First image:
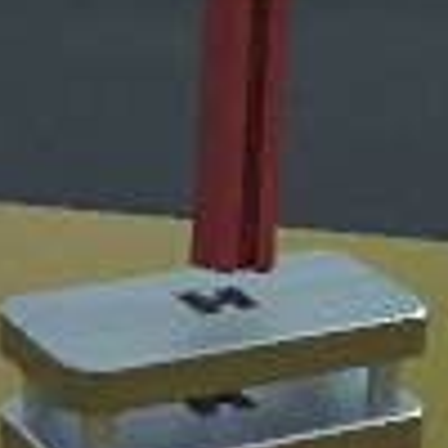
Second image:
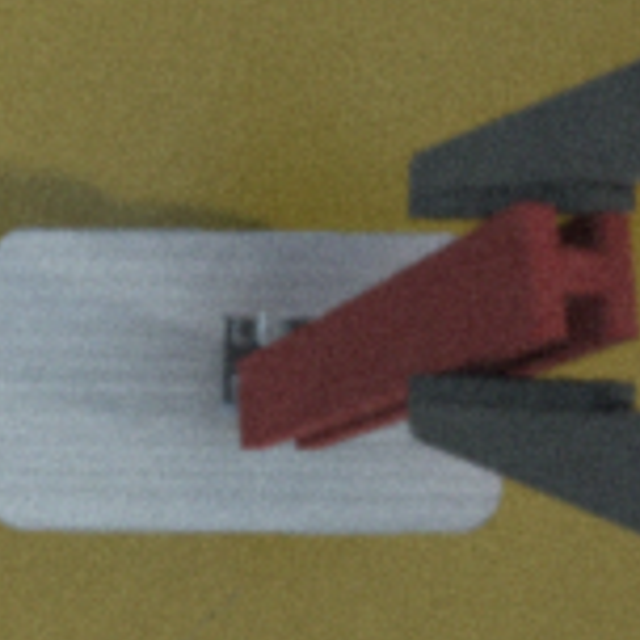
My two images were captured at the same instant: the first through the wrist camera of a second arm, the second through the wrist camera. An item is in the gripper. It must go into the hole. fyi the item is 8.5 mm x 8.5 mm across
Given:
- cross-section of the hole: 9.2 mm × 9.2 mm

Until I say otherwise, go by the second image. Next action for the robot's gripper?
Swing the item's tail end 8.0 deg to the left and 11.0 deg toward the bottom of the picture, pivoting on its tip. Shift the item 4.0 mm toward the top of the picture. Then guide it straight in.
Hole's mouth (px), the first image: [219, 298]
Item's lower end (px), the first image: [231, 269]
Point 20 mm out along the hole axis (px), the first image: [222, 161]
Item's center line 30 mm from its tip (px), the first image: [243, 52]
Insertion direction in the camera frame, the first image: [-0.04, 0.96, 0.28]
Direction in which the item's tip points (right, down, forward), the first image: [-0.06, 1.00, 0.04]
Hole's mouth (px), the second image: [269, 363]
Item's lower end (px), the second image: [277, 406]
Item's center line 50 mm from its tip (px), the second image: [507, 303]
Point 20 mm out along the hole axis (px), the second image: [312, 370]
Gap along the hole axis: 5.6 mm
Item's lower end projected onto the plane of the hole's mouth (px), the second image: [266, 403]
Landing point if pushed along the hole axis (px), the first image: [231, 307]
